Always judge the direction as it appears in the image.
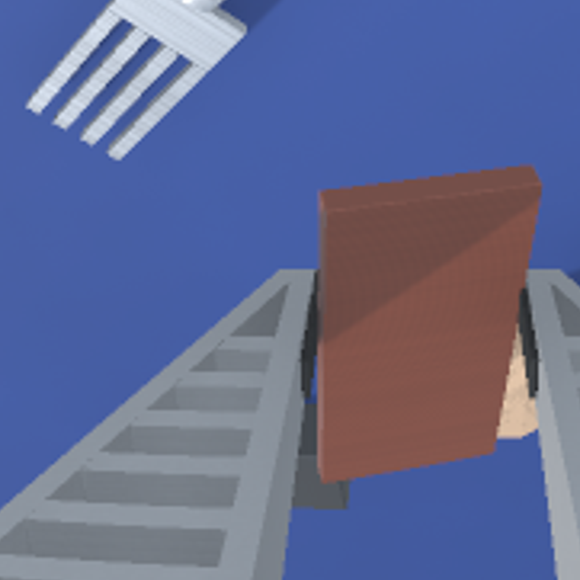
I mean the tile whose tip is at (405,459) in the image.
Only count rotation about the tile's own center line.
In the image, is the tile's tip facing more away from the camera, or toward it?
away
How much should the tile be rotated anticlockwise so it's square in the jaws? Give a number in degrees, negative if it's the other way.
-15
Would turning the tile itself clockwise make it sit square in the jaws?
yes
